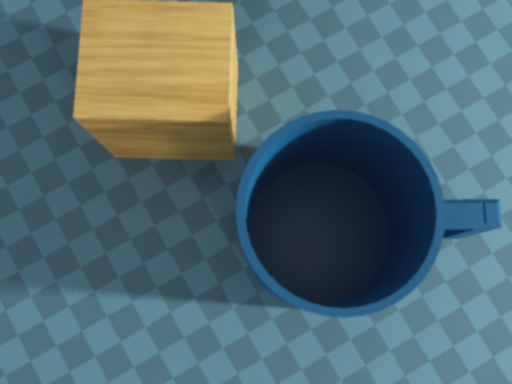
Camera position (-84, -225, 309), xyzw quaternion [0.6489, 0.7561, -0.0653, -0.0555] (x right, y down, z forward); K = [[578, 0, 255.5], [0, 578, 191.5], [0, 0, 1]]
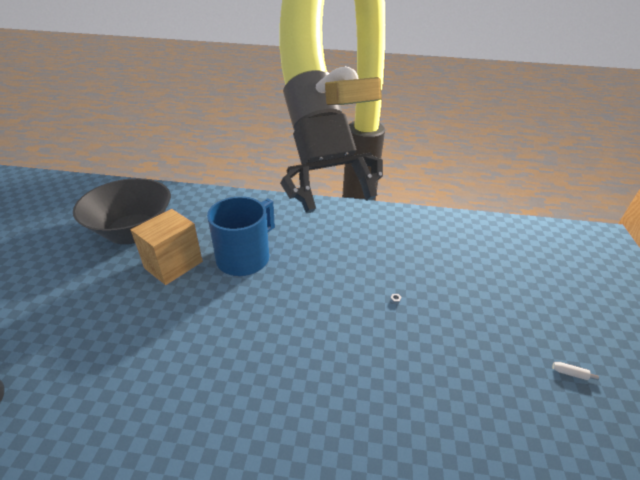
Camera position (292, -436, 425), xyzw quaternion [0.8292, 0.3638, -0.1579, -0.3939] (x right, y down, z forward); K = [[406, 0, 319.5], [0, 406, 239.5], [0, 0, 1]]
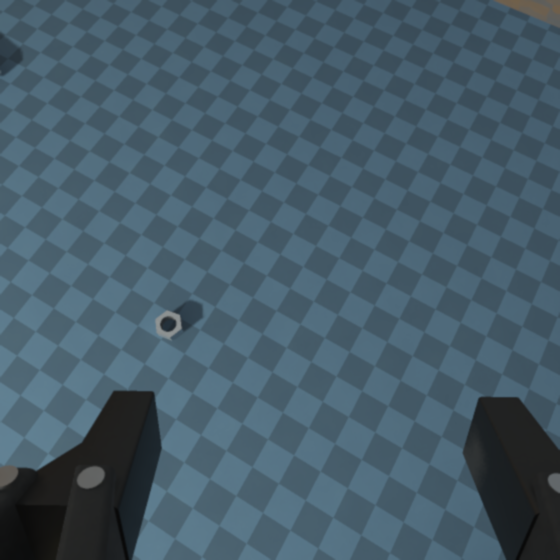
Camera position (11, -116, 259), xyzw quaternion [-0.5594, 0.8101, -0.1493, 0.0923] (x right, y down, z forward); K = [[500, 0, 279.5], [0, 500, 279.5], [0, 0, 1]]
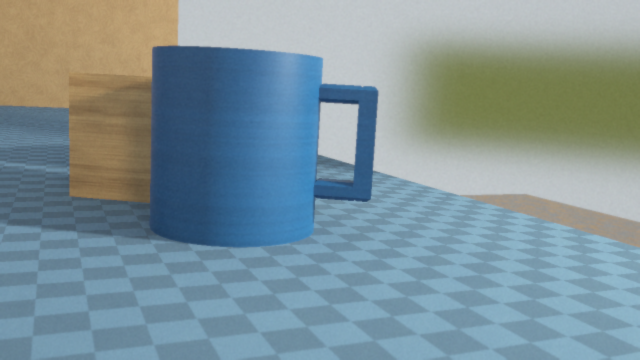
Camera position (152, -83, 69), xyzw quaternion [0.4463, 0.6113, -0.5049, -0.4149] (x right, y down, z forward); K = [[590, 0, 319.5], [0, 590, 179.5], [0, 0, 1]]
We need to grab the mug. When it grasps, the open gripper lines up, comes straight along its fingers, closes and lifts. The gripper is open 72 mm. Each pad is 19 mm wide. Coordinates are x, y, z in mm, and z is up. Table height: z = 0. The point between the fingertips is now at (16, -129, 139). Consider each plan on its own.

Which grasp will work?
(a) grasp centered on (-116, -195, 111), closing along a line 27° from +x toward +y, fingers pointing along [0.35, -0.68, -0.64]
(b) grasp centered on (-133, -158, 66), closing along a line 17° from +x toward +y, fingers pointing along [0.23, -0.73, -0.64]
(b)

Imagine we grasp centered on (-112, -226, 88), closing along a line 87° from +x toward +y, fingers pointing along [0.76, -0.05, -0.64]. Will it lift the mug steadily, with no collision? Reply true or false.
true

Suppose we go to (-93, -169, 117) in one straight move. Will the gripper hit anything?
No.

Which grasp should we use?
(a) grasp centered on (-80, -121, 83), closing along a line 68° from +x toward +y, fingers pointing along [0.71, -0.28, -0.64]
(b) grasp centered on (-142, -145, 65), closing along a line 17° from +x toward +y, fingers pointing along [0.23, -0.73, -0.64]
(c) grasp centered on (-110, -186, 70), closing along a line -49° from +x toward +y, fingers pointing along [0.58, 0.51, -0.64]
(b)

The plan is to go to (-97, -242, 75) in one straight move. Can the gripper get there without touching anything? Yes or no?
No

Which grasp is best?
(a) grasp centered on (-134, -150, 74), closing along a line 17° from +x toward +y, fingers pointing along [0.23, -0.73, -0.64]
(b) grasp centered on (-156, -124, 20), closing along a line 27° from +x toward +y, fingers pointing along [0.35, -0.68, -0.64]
(a)
